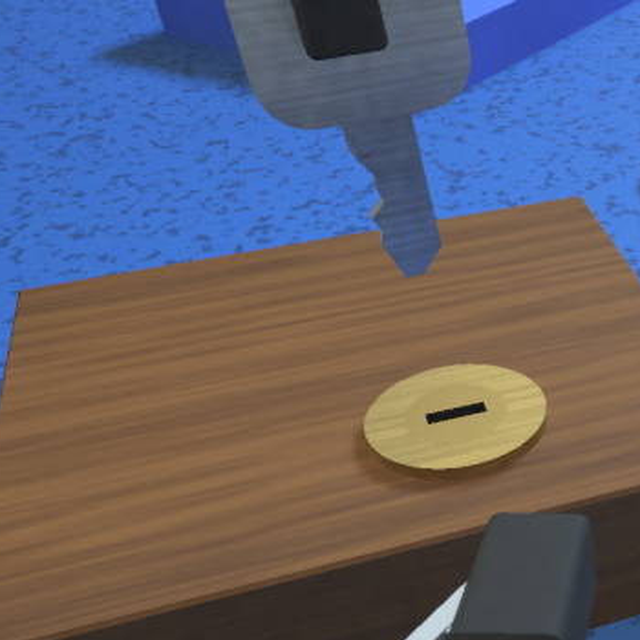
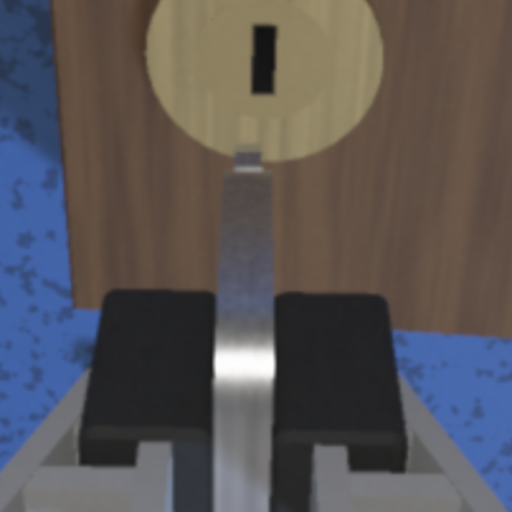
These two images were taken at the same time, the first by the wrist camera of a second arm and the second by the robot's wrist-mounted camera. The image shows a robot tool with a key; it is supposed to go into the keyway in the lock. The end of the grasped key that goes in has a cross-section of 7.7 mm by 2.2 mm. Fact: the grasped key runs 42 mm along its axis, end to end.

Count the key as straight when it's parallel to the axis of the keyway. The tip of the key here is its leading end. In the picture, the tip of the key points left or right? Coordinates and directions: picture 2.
left

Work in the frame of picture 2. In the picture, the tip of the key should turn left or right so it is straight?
right

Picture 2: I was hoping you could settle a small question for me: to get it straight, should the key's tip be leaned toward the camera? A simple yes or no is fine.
Yes

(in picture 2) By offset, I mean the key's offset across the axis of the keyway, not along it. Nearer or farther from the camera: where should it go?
farther
